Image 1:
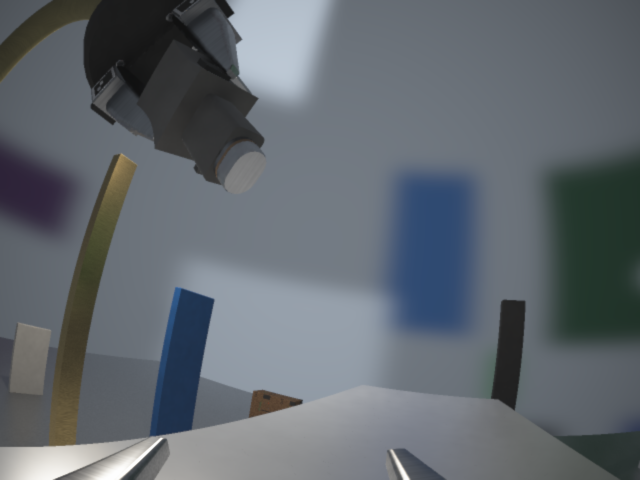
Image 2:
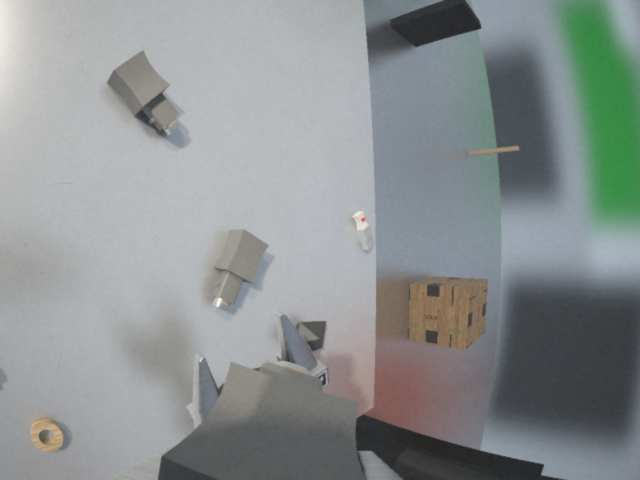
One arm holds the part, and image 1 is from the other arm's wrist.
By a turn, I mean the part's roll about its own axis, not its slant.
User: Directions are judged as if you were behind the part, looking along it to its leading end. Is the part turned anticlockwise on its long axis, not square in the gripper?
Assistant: no

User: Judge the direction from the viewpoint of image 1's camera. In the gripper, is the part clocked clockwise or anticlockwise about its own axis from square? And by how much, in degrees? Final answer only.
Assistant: 19° anticlockwise
